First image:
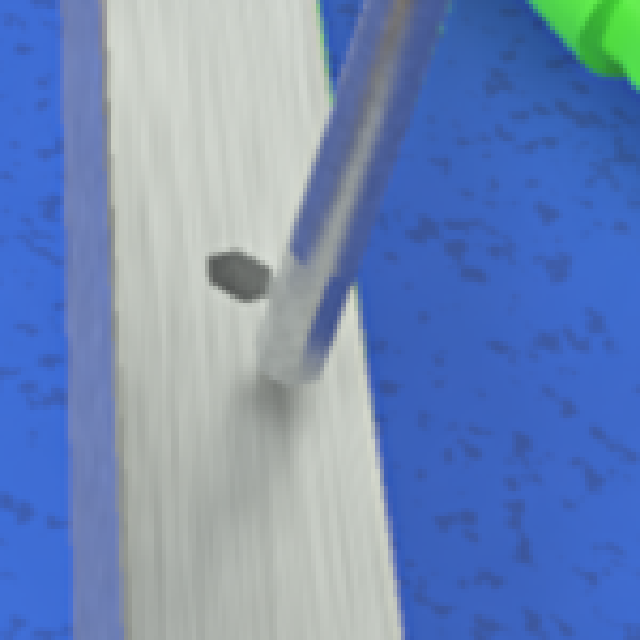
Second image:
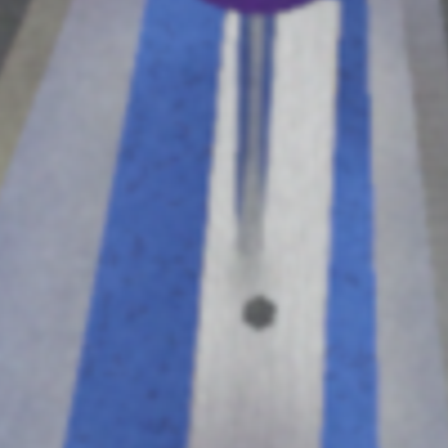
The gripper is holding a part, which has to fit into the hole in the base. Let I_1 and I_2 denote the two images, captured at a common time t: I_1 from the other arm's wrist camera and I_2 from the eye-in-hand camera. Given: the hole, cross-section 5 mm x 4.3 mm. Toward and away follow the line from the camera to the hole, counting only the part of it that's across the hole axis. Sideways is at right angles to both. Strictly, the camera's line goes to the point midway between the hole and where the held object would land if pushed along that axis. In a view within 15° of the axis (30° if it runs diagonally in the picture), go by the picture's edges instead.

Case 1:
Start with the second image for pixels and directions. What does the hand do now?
Shift the part 1.5 mm right and 8.7 mm closer to the camera. Then push it straight in.
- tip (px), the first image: (285,364)
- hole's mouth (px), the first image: (240,275)
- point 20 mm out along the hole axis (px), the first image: (318,44)
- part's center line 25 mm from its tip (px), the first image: (387,62)
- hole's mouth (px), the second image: (259,313)
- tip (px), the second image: (249,243)
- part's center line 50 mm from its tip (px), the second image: (256,44)
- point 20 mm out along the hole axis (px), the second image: (260,244)
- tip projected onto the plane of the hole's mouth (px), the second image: (249,247)
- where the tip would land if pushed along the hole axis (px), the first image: (280,379)
